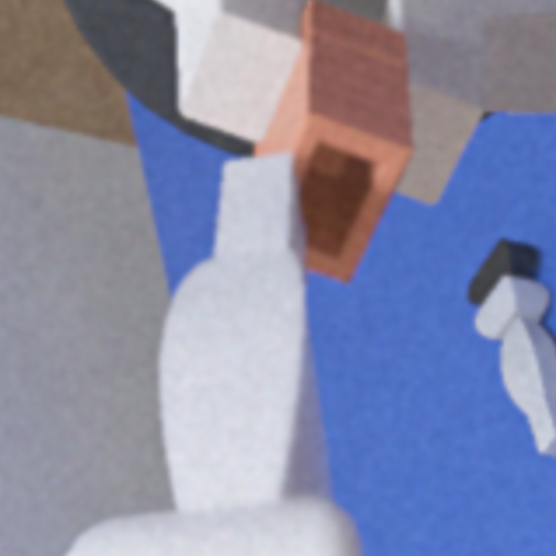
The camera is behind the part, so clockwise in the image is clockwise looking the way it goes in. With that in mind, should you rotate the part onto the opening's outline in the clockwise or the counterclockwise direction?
Rotate it in the clockwise direction.
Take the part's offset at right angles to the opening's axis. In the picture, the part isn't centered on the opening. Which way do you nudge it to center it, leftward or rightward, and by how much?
Rightward, 5 mm
